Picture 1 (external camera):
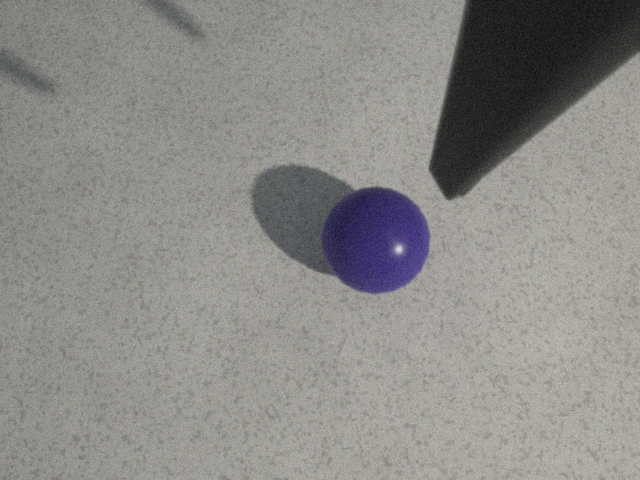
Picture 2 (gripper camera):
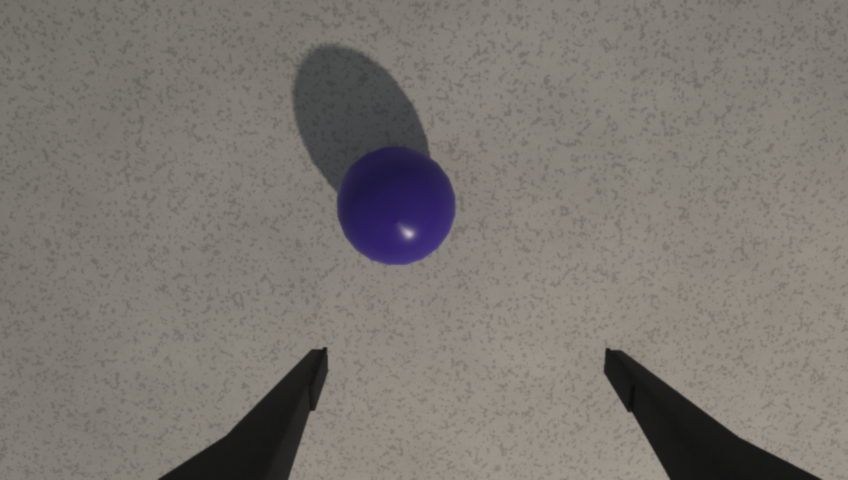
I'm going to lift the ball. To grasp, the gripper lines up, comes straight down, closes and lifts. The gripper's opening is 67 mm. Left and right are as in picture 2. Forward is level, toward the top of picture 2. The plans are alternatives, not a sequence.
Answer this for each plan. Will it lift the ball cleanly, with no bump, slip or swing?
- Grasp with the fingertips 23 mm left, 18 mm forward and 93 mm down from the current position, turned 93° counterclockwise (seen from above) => No.
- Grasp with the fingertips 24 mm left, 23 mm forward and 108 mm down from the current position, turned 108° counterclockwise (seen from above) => Yes.
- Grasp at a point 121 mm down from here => No.
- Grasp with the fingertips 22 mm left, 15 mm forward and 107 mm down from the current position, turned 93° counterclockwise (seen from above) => Yes.
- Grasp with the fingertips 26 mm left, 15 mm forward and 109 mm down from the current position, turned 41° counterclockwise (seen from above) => Yes.
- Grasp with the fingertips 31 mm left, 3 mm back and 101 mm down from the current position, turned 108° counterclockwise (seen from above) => No.
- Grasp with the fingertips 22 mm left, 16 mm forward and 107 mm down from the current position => Yes.
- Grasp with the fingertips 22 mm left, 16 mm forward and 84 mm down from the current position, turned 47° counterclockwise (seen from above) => No.
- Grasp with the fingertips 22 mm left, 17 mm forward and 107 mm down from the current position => Yes.
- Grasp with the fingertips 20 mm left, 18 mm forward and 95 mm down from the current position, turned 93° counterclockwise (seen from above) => No.
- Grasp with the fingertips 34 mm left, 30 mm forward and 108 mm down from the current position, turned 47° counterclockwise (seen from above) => No.
